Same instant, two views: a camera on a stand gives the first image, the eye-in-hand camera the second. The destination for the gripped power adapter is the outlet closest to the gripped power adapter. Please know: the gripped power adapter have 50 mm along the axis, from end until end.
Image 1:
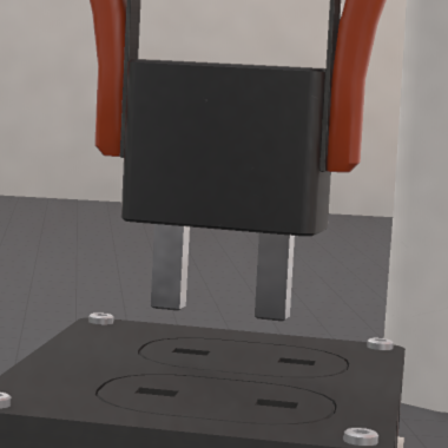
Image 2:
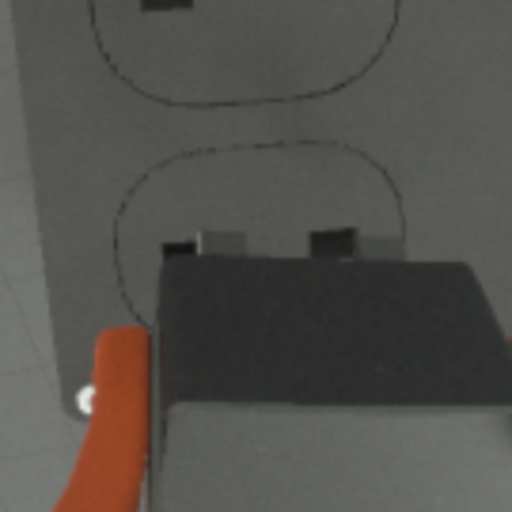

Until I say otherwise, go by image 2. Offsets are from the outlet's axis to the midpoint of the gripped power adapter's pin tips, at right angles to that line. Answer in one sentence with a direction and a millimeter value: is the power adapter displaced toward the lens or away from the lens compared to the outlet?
It is displaced 5.0 mm toward the lens.
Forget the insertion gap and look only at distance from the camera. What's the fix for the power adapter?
Move it away from the camera.
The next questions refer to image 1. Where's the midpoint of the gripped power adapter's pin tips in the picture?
(219, 313)
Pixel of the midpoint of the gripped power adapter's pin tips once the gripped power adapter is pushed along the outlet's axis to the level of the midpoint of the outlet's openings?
(216, 359)
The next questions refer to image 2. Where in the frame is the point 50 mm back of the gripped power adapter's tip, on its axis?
(350, 468)
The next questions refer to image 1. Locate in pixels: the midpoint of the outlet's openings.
(243, 356)
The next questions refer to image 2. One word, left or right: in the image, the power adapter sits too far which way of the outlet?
right
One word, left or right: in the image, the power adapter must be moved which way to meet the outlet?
left
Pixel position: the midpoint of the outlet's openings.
(260, 250)
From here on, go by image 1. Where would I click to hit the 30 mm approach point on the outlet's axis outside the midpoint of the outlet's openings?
(253, 212)
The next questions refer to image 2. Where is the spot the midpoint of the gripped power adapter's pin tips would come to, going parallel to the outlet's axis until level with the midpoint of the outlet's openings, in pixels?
(292, 214)
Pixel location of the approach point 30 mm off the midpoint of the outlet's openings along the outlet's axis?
(276, 362)
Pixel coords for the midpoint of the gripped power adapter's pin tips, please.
(298, 245)
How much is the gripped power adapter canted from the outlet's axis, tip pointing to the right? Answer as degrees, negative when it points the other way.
-1
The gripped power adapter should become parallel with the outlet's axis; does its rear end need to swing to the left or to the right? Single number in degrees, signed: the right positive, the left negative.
-1
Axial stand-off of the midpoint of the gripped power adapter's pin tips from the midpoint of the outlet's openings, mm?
9.5 mm
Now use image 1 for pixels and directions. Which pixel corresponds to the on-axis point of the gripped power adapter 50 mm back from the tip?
(232, 66)
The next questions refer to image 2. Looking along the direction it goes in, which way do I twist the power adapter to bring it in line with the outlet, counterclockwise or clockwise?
Twist it 8° counterclockwise.
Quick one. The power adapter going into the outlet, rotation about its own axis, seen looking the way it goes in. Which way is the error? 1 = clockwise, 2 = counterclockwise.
1
